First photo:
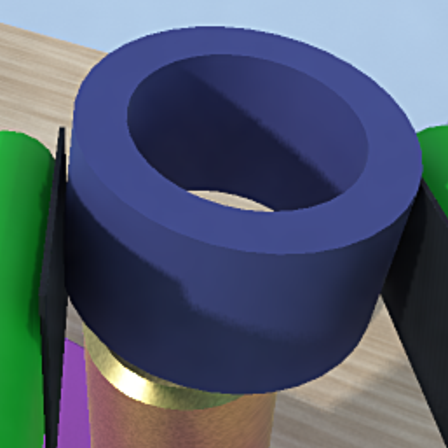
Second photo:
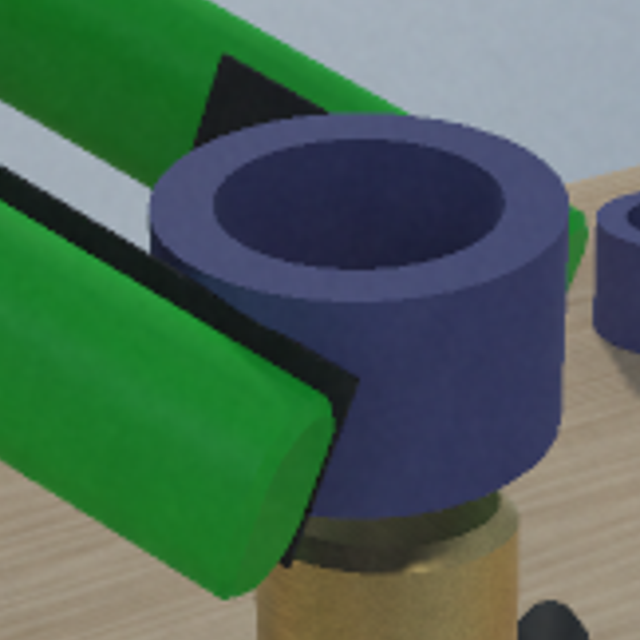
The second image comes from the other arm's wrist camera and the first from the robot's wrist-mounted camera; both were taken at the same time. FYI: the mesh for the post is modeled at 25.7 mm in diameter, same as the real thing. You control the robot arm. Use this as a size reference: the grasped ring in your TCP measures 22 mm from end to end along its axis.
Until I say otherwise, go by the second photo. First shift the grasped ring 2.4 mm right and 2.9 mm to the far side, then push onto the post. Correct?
No. Swing the grasped ring's top 8 degrees to the far side, pivoting on its lower end. Then make that move, and slide it straight on.
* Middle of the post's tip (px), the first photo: (183, 312)
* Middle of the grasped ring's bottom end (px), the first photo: (216, 265)
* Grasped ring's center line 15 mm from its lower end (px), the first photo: (237, 172)
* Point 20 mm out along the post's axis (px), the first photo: (187, 205)
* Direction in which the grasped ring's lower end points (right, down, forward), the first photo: [-0.10, 0.78, 0.62]
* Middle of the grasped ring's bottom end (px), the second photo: (360, 412)
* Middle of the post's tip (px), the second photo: (386, 499)
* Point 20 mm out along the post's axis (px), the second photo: (385, 301)
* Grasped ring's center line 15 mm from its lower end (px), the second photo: (359, 268)
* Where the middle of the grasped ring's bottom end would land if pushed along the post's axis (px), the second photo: (361, 511)
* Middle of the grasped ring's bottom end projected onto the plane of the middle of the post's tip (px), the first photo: (212, 317)
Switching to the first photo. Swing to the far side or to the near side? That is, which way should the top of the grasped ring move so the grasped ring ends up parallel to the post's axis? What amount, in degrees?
5 degrees to the near side
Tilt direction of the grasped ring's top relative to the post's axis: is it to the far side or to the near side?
Far side
